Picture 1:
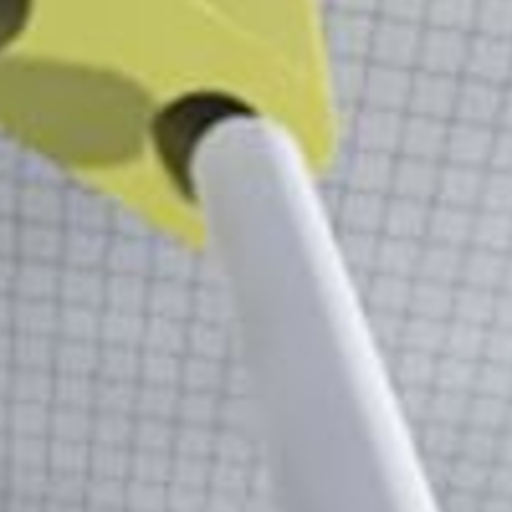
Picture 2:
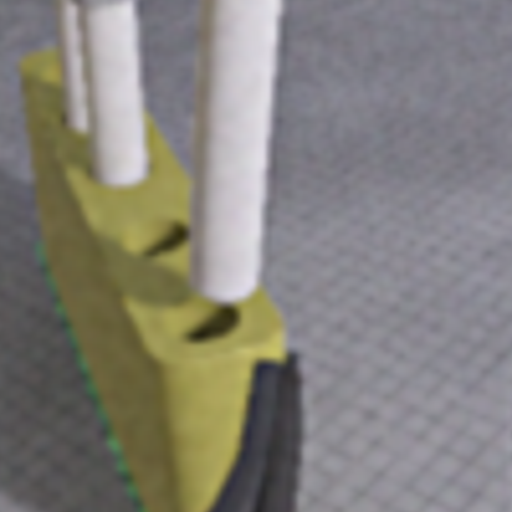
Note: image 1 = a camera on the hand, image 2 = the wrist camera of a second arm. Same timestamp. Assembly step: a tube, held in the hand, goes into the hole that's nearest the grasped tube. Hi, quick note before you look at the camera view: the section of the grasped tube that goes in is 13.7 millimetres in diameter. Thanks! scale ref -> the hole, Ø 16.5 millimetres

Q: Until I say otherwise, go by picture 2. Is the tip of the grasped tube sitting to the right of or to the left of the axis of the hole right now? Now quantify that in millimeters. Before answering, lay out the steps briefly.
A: Tip at (222, 282), hole at (201, 318)
Gap along the axis ≈ 9.4 mm
Pushed straight in, it lands at (224, 320)
Its miss has a component of 23.0 px to the right
Scale that way ≈ 4.87 px/mm
Offset = 23.0 / 4.87 = 4.7 mm
Answer: 4.7 mm right
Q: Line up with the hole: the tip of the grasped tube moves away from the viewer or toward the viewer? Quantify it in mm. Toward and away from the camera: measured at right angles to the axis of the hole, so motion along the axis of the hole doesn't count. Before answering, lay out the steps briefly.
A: Picture 2: tip at (222, 282), hole at (201, 318)
Picture 1: tip at (245, 166), hole at (209, 150)
Let g be the gap along the axis, d the offset away from picture 2's camera, and s the offset to the right in picture 2
s ≈ 4.7 mm
In picture 2 it looks 6.9 mm out along the axis: 0.82 g + 0.57 d - 0.01 s = 6.9
In picture 1 it looks 1.9 mm out along the axis: 0.4 g - 0.7 d - 0.6 s = 1.9
Solving: g = 9.4 mm, d = -1.4 mm
Answer: 1.4 mm away
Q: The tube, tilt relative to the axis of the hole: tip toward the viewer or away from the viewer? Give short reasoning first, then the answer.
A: If it were straight, the tube would be seen about 57° from end-on
It's seen about 53° from end-on
Its rear end leans 57 - 53 = 4° toward the viewer, so its tip points away from the viewer
Answer: away
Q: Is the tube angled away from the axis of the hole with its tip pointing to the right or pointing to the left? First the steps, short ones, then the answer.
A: Tip at (222, 282)
50 mm back along its center line: (235, 54)
If it were straight, that would be at (210, 47)
The difference has a component of 24.4 px to the right
At about 5.66 px/mm, that's 24.4 / 5.66 = 4.3 mm
Its rear end leans asin(4.3 / 50) = 5° that way, so its tip points to the left
Answer: left
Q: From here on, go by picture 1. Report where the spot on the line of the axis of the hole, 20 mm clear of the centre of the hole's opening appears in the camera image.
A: (210, 217)
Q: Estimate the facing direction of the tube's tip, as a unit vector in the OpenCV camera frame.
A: [-0.21, -0.59, 0.78]
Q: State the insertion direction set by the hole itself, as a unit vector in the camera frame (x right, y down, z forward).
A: [-0.10, -0.60, 0.79]
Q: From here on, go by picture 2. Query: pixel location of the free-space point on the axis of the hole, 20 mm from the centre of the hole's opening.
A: (195, 234)
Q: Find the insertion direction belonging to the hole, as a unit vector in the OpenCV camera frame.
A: [-0.04, 0.80, 0.60]
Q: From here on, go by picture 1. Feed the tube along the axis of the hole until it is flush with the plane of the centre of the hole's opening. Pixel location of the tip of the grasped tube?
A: (244, 136)
